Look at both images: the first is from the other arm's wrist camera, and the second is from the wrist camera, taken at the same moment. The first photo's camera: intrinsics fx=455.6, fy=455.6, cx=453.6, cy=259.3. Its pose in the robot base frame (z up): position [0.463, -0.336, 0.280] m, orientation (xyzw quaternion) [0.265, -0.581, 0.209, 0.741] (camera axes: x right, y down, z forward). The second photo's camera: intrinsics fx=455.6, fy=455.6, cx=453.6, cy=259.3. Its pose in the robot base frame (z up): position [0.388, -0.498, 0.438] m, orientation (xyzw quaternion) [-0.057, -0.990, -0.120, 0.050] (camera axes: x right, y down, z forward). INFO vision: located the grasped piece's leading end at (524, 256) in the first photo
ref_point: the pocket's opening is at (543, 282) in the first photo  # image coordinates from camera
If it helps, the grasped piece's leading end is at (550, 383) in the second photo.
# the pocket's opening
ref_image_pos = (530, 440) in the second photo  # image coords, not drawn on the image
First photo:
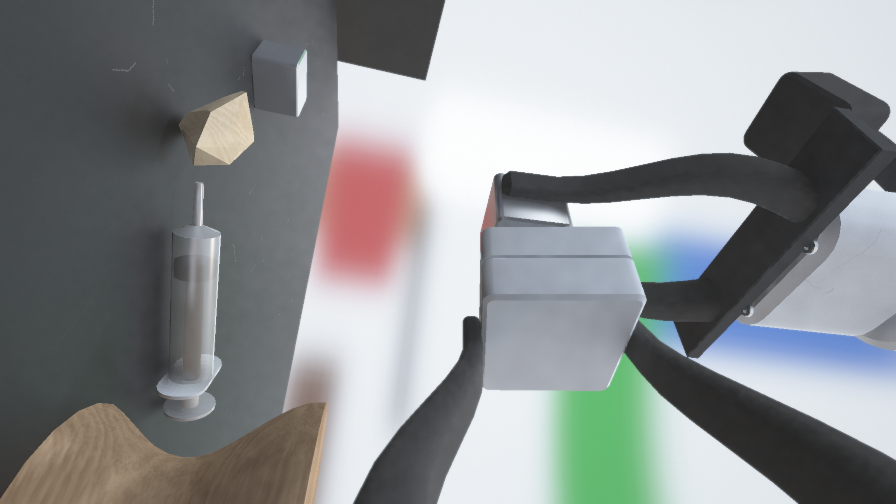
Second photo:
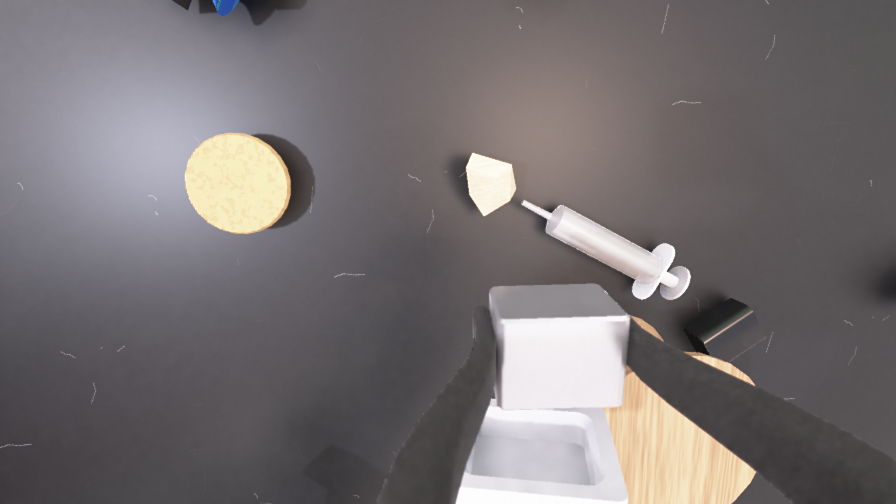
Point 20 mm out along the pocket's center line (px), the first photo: (536, 236)
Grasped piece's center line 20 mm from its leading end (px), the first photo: (520, 217)
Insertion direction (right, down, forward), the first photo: [-0.02, 0.72, -0.69]
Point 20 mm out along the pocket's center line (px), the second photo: (531, 375)
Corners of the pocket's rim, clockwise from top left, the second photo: (476, 409), (584, 416), (597, 480), (465, 469)
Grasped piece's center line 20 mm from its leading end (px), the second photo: (553, 314)
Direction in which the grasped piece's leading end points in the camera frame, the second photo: [0.03, 0.96, 0.28]
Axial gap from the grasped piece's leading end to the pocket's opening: 15.7 mm
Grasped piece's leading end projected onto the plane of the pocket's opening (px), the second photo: (548, 433)
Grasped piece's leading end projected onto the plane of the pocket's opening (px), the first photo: (529, 293)
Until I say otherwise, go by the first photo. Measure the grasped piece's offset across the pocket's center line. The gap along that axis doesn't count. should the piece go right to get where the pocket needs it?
yes
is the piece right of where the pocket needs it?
no
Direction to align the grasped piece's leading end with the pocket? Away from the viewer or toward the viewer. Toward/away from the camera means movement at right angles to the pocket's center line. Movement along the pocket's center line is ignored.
Toward
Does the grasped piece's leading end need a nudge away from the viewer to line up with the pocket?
No
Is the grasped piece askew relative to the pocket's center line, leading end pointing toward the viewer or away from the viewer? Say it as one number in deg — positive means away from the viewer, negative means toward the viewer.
0
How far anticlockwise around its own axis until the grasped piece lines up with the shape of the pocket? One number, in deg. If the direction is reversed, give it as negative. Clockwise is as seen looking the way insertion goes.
-9
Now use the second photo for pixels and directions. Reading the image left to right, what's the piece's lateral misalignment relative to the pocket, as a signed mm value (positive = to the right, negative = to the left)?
+5.0 mm
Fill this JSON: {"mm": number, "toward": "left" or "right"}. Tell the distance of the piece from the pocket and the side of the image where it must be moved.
{"mm": 5.0, "toward": "left"}
